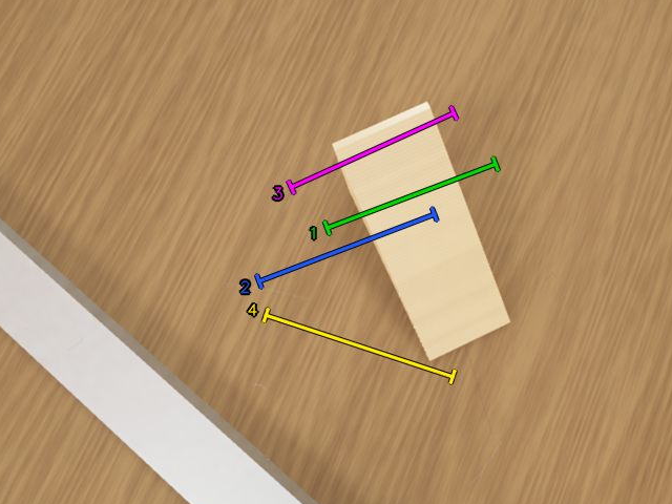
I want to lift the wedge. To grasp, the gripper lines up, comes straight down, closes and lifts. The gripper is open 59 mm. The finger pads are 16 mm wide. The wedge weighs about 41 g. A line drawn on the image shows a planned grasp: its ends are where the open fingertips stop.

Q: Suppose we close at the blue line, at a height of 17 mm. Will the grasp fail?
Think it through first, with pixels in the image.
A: Open fingertips: (259, 281) and (434, 214)
Way in: a finger hits the wedge at (429, 174).
Answer: Yes
